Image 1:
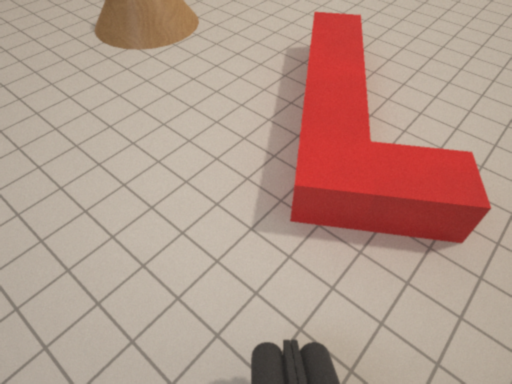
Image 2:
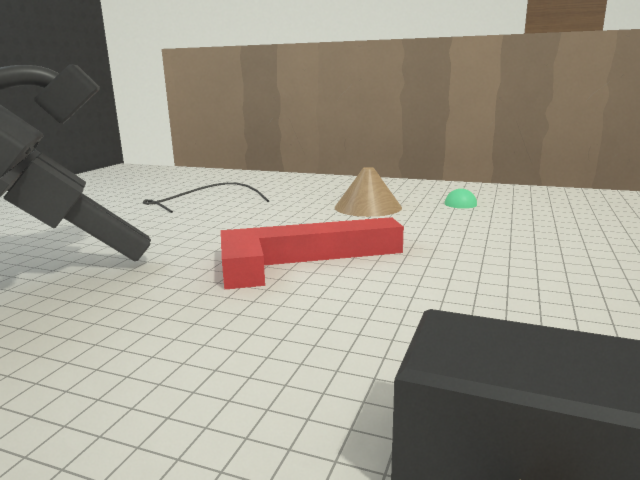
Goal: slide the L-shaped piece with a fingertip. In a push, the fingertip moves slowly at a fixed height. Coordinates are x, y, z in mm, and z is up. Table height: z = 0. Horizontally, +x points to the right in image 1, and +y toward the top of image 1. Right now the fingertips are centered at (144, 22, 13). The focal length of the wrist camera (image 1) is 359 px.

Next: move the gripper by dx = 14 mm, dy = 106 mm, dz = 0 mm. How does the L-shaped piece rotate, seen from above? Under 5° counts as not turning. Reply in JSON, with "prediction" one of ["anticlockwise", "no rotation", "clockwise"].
{"prediction": "clockwise"}

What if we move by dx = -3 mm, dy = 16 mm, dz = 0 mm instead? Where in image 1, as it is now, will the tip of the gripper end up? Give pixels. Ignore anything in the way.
(277, 316)

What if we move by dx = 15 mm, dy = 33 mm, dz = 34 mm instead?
(345, 207)

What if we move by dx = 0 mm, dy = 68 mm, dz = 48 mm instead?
(288, 87)

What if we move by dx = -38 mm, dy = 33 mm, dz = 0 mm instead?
(171, 268)
